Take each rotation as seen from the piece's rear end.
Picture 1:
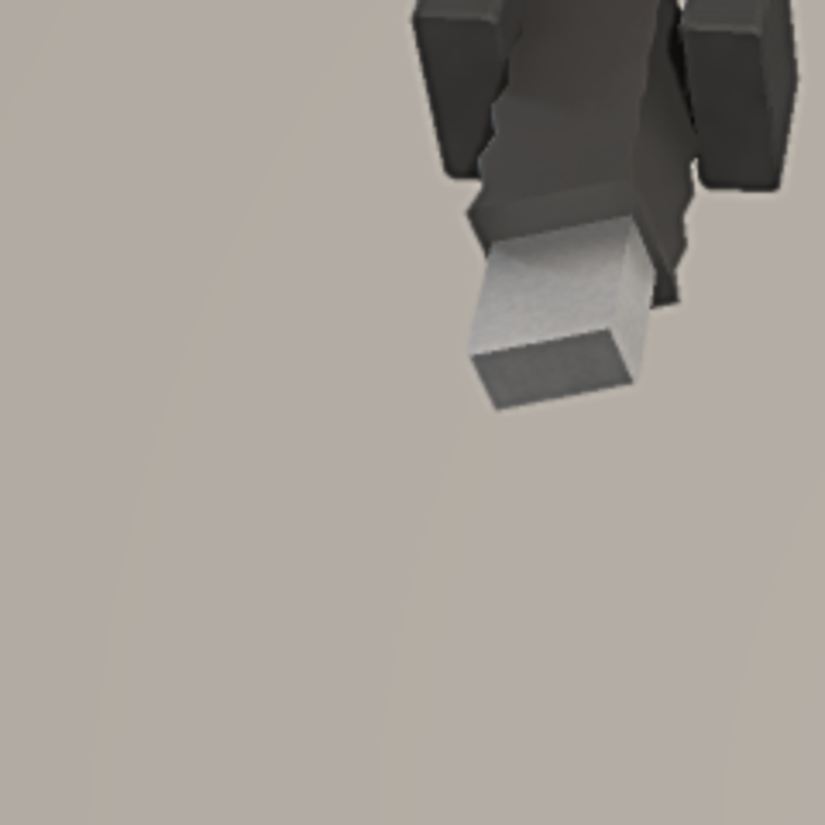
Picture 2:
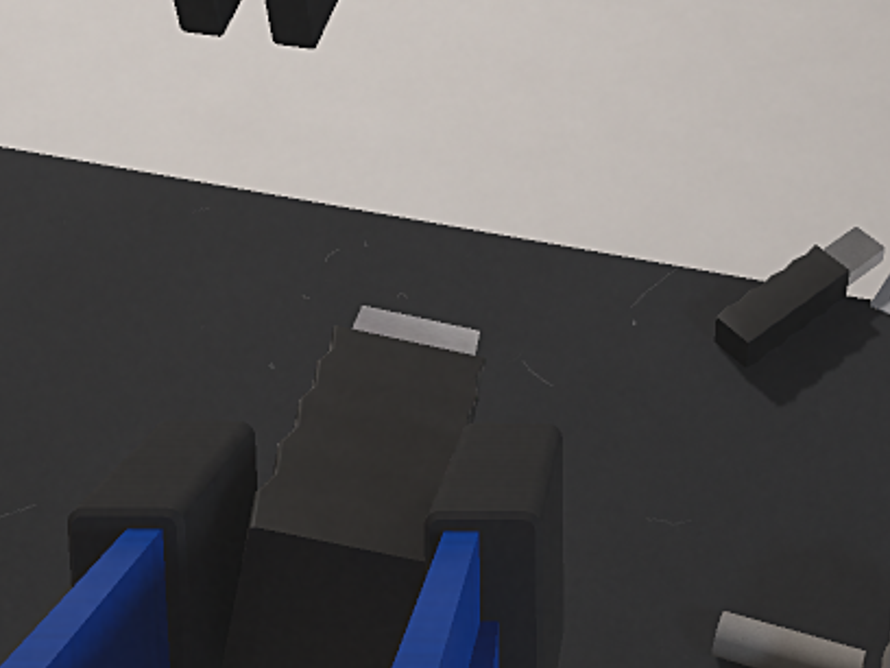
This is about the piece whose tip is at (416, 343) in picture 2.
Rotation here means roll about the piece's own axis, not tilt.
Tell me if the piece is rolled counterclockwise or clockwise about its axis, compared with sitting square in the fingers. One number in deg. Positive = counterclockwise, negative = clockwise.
-14
